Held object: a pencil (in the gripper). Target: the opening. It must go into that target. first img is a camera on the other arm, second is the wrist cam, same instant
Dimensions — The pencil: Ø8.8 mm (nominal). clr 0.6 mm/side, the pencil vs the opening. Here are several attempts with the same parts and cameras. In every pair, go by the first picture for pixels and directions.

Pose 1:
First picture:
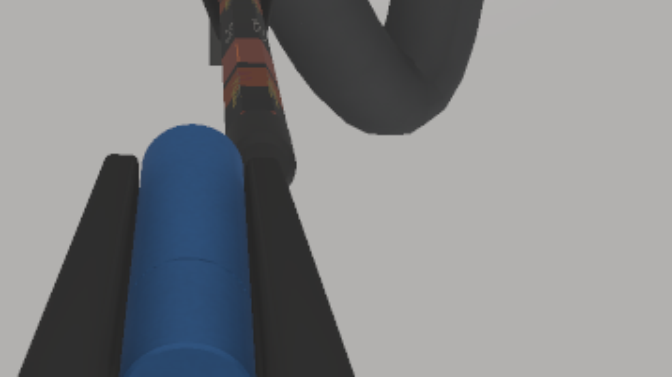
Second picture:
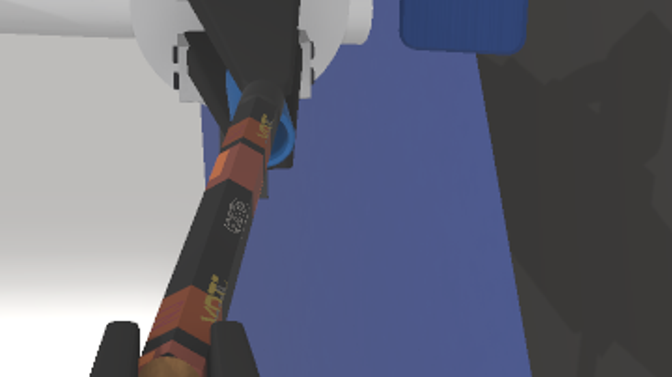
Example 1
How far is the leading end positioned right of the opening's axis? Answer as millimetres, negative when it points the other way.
8.7

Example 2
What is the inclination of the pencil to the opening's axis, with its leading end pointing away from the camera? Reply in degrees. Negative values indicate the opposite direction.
-9
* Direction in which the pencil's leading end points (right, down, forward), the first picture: [-0.01, 0.11, -0.99]

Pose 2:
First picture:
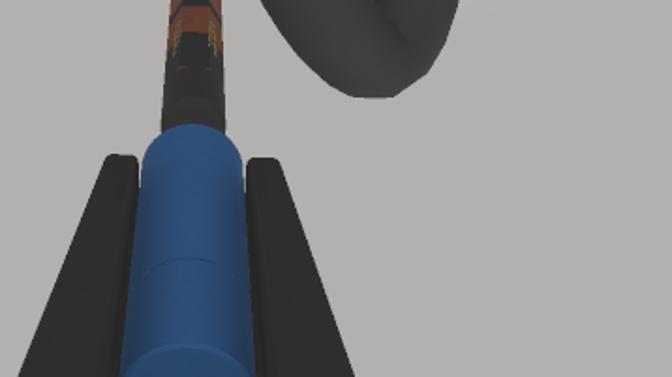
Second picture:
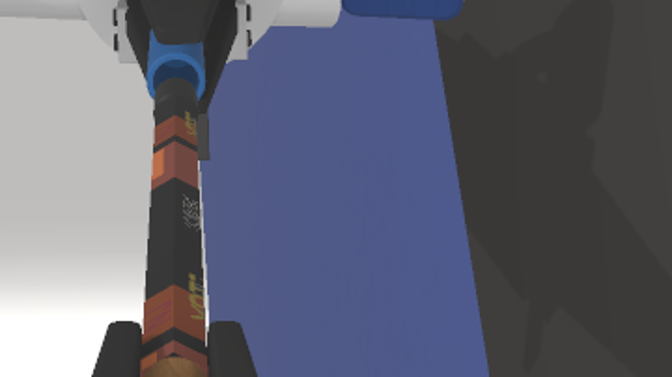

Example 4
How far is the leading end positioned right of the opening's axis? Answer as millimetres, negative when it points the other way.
0.0

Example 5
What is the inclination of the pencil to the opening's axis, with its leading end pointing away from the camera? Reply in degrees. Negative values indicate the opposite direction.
0
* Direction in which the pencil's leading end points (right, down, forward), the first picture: [-0.01, 0.26, -0.96]

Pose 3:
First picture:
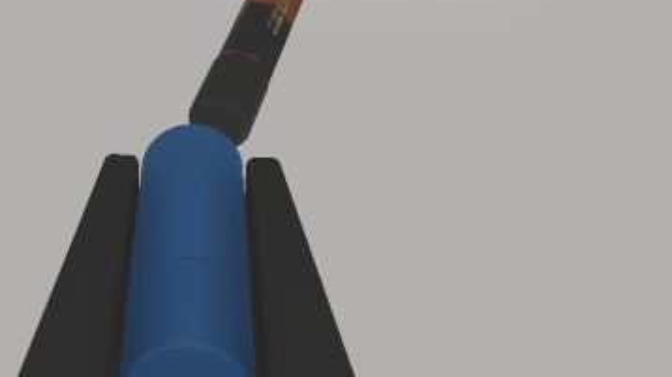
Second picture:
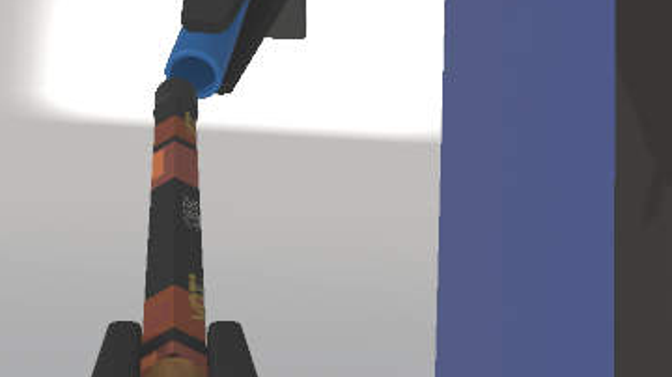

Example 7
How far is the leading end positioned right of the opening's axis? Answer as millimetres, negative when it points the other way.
3.2

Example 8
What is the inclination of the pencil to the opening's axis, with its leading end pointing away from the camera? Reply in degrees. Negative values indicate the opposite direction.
13
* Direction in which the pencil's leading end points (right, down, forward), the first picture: [-0.29, 0.45, -0.85]
